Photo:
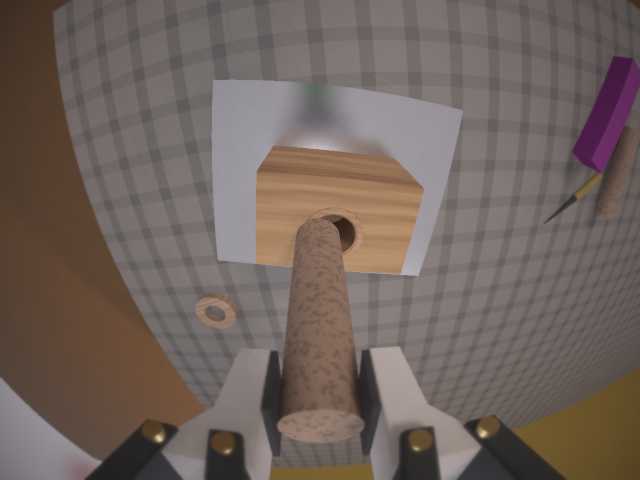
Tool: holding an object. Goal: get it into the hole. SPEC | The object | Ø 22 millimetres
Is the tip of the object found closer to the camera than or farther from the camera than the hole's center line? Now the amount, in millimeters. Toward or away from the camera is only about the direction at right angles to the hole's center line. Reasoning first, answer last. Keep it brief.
Tip at [317, 238], hole at [333, 236]
Gap along the axis ≈ 1.9 mm
Pushed straight in, it lands at [317, 236]
Its miss has a component of 1.3 px closer to the camera
Scale that way ≈ 1.71 px/mm
Offset = 1.3 / 1.71 = 0.8 mm
Final answer: closer, 0.8 mm

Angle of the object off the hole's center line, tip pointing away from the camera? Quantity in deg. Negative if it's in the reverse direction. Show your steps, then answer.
Tip at [317, 238]
50 mm back along its center line: [318, 305]
If it were straight, that would be at [318, 305]
The difference has a component of 0.0 px farther from the camera
At about 2.01 px/mm, that's 0.0 / 2.01 = 0.0 mm
Its back end leans asin(0.0 / 50) = 0° that way
Final answer: 0

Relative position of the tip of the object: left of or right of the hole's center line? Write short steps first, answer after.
Tip at [317, 238], hole at [333, 236]
Gap along the axis ≈ 1.9 mm
Pushed straight in, it lands at [317, 236]
Its miss has a component of 15.1 px left
Scale that way ≈ 1.96 px/mm
Offset = 15.1 / 1.96 = 7.7 mm
Final answer: left

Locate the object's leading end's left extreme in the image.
[296, 239]

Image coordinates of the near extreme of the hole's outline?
[332, 216]

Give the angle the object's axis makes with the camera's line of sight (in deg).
29°

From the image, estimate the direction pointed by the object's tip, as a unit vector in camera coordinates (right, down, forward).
[-0.01, -0.50, 0.87]

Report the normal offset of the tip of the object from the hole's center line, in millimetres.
7.7 mm
